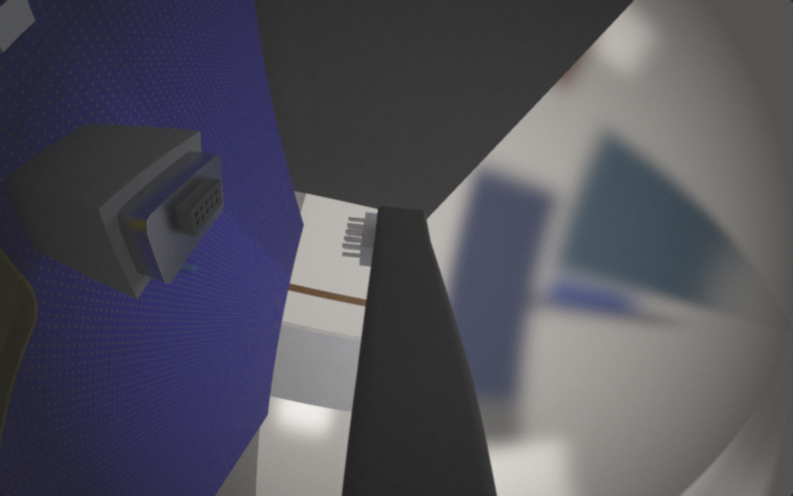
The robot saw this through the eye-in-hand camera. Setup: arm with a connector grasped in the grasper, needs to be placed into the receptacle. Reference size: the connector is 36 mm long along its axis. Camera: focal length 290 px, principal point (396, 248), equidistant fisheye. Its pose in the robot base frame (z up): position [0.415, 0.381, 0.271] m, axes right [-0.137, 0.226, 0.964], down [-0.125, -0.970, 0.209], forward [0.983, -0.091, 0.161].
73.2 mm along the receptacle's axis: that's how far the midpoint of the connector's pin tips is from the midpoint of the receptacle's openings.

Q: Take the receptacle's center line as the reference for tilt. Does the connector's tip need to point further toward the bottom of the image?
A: No
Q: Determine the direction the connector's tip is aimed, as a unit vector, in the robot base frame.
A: [0.07, -0.12, -0.99]
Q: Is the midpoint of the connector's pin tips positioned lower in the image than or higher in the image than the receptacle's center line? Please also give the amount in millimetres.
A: Higher, 0.6 mm
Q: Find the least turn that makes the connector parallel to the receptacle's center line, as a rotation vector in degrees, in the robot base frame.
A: [7, 4, 0]
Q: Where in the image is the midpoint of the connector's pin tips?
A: (345, 235)
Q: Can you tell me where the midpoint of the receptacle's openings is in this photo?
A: (207, 207)
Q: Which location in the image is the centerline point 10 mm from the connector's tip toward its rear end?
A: (366, 237)
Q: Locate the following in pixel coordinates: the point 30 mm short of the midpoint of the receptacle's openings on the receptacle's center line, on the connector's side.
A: (259, 218)
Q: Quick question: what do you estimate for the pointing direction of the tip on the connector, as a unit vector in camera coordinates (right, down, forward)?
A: [-0.99, -0.10, -0.08]
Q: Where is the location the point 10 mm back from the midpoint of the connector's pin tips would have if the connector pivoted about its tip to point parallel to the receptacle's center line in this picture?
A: (366, 240)
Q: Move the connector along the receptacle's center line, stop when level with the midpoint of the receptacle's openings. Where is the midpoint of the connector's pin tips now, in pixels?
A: (206, 205)
